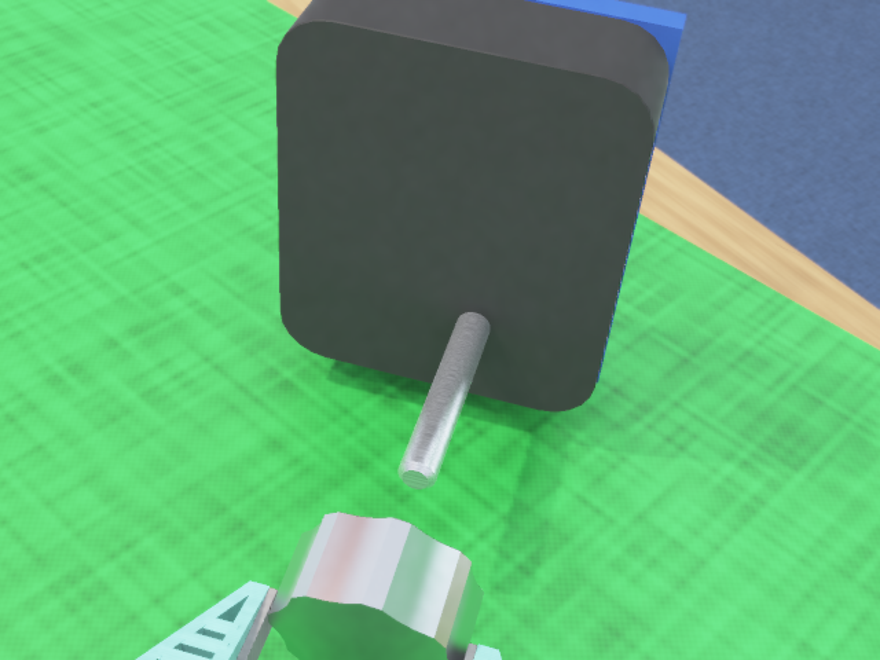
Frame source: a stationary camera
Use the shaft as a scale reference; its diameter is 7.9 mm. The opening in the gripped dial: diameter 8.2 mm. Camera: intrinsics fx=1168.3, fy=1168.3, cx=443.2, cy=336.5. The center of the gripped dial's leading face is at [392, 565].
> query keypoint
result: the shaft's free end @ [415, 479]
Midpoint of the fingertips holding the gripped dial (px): [371, 626]
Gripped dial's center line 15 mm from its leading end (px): [366, 639]
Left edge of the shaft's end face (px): [402, 475]
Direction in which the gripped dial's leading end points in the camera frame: [0.27, -0.74, 0.62]
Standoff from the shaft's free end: 23.3 mm
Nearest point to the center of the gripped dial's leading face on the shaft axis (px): [380, 571]
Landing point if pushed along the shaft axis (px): [426, 473]
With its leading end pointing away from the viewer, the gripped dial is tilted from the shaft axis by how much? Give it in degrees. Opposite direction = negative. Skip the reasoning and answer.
-9
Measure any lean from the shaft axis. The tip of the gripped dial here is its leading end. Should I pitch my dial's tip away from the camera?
Yes.
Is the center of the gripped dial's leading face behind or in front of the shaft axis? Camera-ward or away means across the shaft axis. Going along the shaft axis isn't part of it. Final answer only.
In front
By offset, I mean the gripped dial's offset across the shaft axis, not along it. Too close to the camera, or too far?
Too close.
